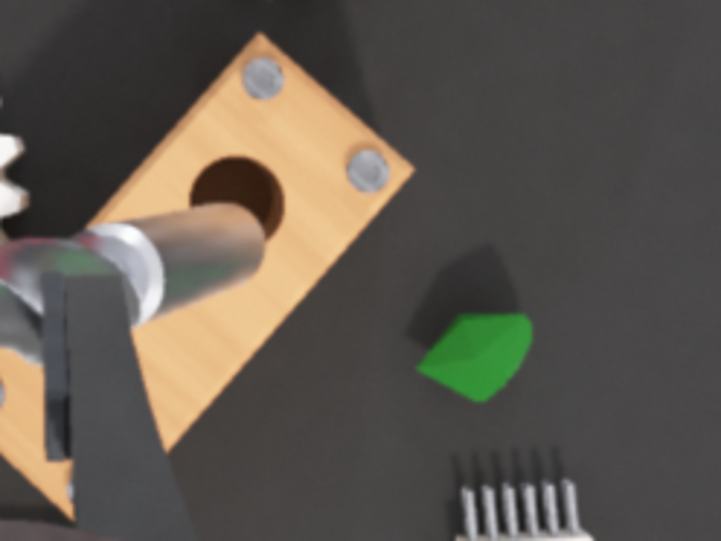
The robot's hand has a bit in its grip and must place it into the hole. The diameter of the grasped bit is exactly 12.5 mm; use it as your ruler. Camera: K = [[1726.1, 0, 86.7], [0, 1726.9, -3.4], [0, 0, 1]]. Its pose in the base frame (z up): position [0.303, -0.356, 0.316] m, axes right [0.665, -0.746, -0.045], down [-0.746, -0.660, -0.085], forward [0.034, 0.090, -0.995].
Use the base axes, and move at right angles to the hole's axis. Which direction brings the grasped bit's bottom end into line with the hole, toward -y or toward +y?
+y

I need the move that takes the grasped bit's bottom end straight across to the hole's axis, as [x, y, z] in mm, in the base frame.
[5.7, 1.4, 0.0]

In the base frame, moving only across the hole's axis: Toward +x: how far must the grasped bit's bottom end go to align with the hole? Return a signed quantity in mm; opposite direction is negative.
6

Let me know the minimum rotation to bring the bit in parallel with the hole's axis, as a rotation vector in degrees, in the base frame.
[11, 10, 0]

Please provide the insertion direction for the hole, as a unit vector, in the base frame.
[0.00, 0.00, -1.00]

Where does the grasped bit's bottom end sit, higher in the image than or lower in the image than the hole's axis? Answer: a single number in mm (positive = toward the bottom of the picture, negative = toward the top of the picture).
5

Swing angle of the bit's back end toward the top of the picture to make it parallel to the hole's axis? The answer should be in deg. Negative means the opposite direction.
1

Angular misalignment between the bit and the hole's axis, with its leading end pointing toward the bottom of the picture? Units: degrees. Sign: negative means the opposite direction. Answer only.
-1

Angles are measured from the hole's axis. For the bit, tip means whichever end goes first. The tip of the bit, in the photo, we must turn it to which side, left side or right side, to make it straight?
left
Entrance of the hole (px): [236, 203]
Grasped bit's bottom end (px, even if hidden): [225, 245]
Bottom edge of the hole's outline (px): [237, 252]
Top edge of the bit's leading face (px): [225, 211]
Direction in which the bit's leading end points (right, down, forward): [0.30, 0.07, 0.95]
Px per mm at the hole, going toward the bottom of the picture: 6.2

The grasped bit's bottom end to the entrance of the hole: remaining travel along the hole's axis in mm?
Can't tell exactly from nearly end-on: roughly 7 to 36 mm. A side view would settle it.
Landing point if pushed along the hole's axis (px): [220, 236]
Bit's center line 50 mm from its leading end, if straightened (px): [240, 269]
